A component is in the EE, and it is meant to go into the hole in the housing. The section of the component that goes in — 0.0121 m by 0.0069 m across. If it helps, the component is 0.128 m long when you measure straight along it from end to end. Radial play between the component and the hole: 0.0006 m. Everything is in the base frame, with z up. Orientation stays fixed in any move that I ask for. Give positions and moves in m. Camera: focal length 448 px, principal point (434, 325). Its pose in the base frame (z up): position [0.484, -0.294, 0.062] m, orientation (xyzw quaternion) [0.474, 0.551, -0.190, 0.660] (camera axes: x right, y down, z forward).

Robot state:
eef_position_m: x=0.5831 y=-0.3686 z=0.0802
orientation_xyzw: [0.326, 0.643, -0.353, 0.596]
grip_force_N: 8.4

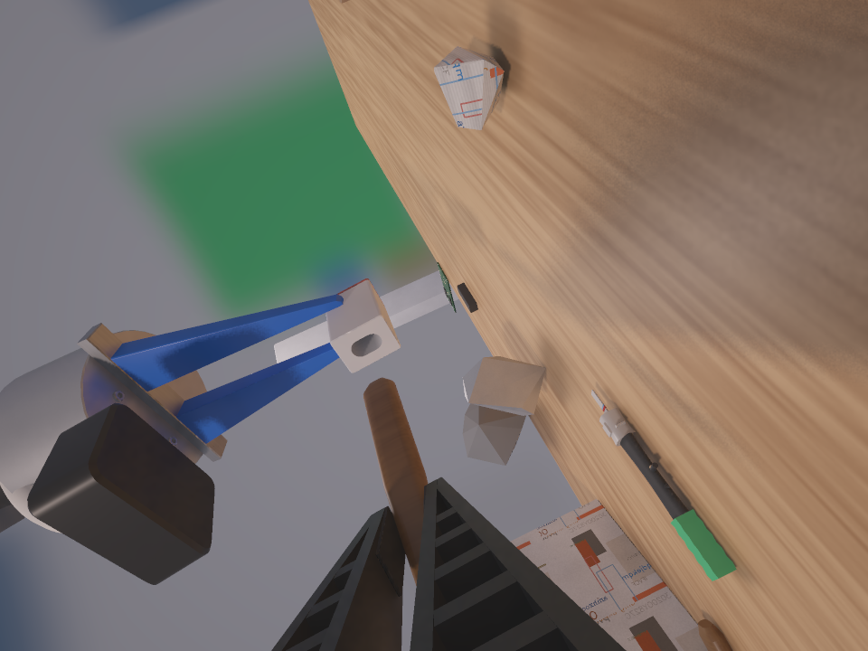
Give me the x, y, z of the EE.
x=0.5831 y=-0.3686 z=0.0802
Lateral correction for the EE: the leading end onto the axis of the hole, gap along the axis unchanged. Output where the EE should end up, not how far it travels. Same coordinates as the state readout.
x=0.5831 y=-0.3686 z=0.0802
